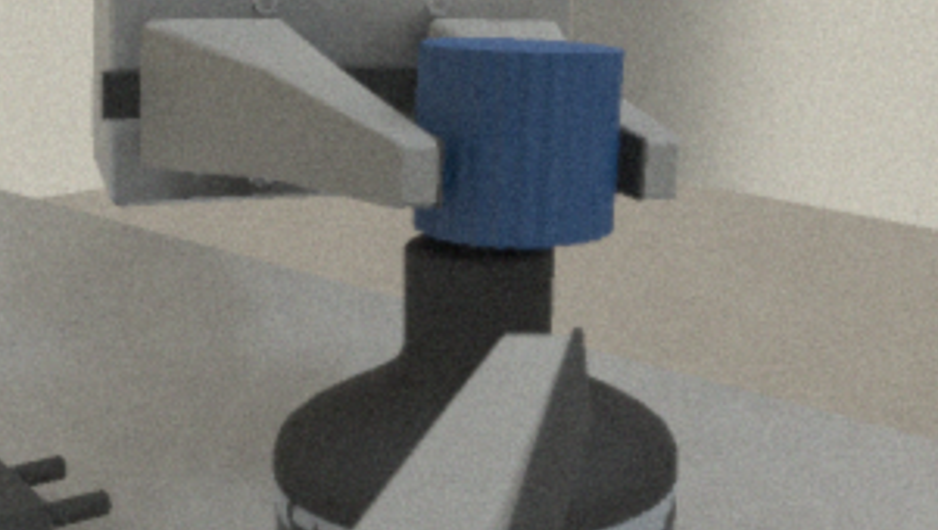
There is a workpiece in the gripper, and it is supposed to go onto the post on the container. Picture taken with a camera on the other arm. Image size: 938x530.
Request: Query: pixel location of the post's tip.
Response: (479, 243)
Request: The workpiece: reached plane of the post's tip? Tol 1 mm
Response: No
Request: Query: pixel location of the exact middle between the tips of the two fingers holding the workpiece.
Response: (544, 171)
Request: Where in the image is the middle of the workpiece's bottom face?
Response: (512, 226)
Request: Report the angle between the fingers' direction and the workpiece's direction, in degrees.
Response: 90°
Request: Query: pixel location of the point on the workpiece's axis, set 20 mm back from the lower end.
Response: (520, 75)
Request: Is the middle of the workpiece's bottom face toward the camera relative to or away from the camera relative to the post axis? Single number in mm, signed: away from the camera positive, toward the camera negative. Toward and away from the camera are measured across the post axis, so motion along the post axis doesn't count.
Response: -7
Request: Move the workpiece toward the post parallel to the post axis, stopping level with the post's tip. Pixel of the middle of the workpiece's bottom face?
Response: (511, 255)
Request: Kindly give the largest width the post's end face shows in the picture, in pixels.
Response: 144 px
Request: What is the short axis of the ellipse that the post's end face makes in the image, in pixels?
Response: 30 px
